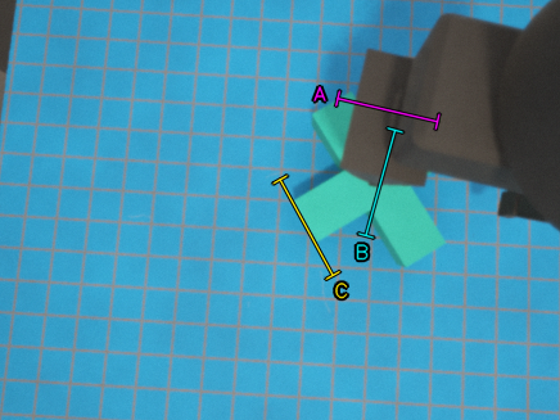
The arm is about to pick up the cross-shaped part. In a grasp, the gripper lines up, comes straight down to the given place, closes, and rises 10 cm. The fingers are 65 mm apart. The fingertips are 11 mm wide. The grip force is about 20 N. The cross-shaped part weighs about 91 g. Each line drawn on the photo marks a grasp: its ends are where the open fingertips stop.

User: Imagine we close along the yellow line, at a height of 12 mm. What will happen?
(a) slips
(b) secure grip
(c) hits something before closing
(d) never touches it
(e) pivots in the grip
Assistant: b
